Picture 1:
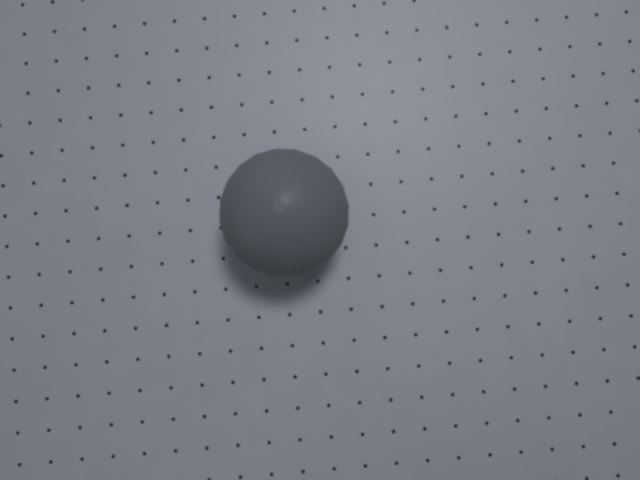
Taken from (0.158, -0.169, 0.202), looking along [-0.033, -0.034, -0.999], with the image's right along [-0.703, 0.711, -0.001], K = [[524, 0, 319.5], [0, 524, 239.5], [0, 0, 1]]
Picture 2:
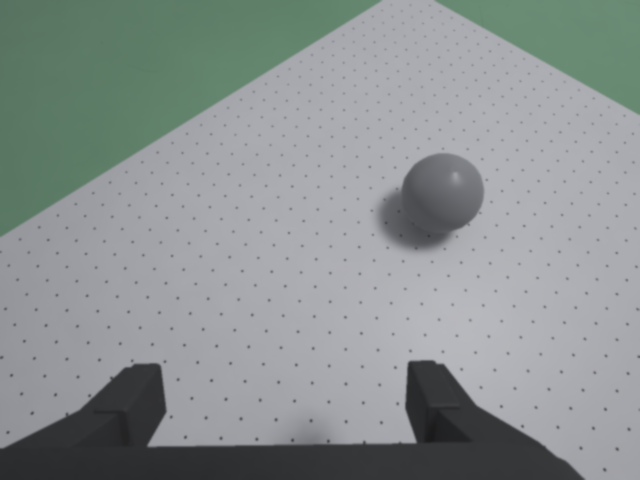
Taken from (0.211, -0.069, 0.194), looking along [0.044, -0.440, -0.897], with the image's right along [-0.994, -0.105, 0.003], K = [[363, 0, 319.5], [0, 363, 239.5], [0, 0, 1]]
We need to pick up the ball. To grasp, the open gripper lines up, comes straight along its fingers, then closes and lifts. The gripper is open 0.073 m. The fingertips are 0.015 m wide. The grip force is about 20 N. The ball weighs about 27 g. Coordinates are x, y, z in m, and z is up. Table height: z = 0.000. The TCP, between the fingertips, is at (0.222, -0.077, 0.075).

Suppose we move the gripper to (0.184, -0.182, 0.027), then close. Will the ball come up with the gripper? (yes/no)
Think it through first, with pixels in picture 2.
Open fingertips: (321, 196) and (455, 195)
Their height above the table: 0.027 m
Way in: a finger hits the ball at (467, 193).
Answer: no
